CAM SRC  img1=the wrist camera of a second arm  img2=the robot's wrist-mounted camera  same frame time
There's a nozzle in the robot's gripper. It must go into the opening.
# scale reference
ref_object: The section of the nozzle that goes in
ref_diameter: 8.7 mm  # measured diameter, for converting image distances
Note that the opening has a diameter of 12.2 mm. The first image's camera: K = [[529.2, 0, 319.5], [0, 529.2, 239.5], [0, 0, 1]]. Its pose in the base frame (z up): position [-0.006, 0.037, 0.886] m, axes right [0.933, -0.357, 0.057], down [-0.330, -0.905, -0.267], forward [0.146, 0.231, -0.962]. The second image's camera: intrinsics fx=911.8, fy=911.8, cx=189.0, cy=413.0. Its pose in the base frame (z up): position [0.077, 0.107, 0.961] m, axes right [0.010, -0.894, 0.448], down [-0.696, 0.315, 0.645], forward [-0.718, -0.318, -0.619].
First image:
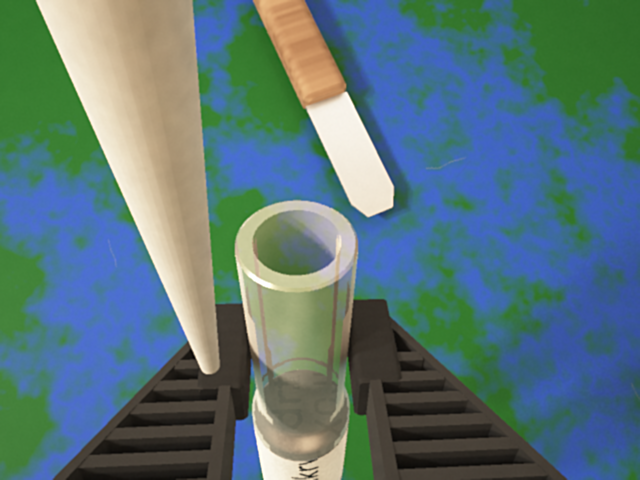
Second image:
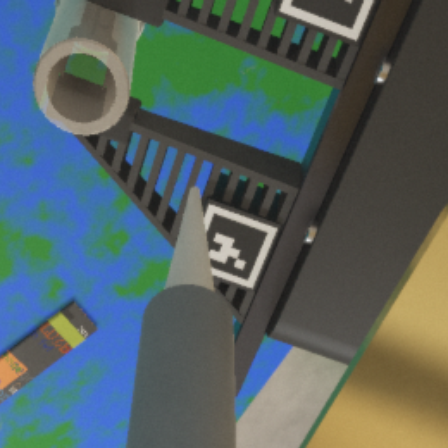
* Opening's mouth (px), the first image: (296, 240)
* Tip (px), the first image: (210, 366)
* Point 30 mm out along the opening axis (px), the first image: (291, 29)
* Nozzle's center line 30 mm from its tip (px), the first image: (136, 72)
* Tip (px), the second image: (194, 191)
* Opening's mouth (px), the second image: (81, 88)
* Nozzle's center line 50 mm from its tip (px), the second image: (186, 346)
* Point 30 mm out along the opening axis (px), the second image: (64, 157)
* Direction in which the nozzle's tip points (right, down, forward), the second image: [0.03, -0.61, 0.79]
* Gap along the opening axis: 8.5 mm
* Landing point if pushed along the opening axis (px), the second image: (194, 171)
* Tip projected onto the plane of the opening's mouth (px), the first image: (221, 406)

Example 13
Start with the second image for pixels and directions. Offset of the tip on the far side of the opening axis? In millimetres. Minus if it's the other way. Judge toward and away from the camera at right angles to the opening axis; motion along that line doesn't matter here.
+12.8

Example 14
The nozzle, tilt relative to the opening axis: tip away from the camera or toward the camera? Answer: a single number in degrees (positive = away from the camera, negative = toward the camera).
0

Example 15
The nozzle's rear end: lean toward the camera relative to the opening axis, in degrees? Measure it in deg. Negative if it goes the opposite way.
0

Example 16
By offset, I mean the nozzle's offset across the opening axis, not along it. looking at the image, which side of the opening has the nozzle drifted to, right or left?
right

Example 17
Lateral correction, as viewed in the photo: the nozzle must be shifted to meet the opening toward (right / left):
Left
